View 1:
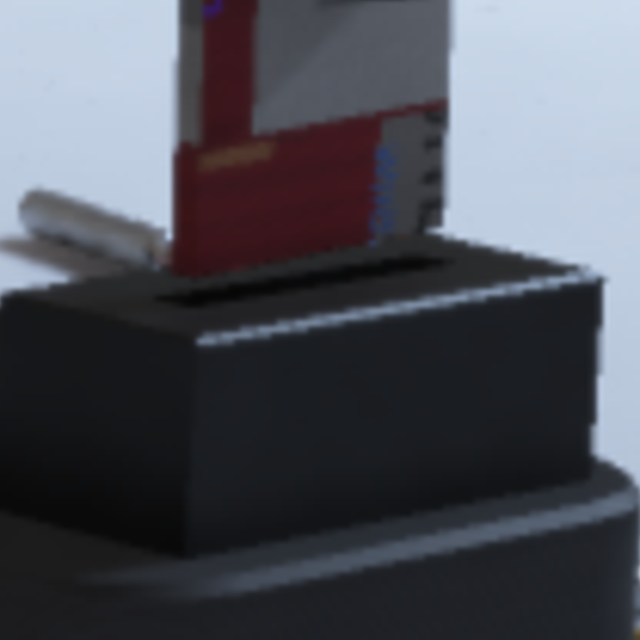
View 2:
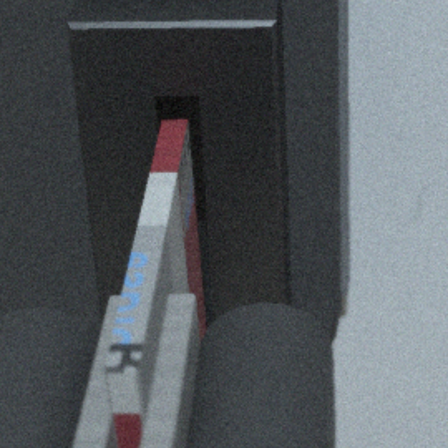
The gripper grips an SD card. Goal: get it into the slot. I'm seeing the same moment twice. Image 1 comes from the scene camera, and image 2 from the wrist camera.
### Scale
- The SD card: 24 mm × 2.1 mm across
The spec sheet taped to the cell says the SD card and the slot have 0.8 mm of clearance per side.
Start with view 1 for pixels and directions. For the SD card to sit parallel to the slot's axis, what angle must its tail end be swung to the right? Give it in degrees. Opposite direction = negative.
+1
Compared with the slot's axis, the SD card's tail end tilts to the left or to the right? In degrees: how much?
Left, 1 degree
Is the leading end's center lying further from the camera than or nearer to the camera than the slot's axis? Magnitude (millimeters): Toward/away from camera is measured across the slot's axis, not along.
0 mm
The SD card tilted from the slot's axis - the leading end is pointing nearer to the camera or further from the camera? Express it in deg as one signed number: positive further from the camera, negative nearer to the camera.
+1
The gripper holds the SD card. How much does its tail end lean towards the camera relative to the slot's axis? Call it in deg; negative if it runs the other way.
+1
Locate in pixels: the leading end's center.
(308, 251)
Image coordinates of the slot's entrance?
(306, 280)
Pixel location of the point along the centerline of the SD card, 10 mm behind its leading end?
(314, 96)
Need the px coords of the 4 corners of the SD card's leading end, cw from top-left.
(169, 274), (418, 223), (443, 229), (194, 280)
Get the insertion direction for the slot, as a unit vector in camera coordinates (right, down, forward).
[-0.06, 0.99, 0.15]
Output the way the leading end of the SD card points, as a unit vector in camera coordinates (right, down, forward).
[-0.04, 0.99, 0.16]
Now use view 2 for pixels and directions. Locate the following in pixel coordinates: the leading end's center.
(186, 239)
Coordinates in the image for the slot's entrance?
(186, 226)
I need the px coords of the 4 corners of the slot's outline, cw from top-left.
(154, 96), (198, 96), (215, 343), (174, 343)
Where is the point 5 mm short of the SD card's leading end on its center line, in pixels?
(180, 272)
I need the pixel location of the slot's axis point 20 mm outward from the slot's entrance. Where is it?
(161, 368)
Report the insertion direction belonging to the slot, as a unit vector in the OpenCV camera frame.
[-0.04, -0.47, 0.88]
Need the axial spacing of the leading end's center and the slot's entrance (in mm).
2 mm
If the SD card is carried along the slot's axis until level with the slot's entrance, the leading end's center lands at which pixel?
(188, 227)
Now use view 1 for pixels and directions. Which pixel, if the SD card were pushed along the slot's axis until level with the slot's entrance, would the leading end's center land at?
(307, 281)
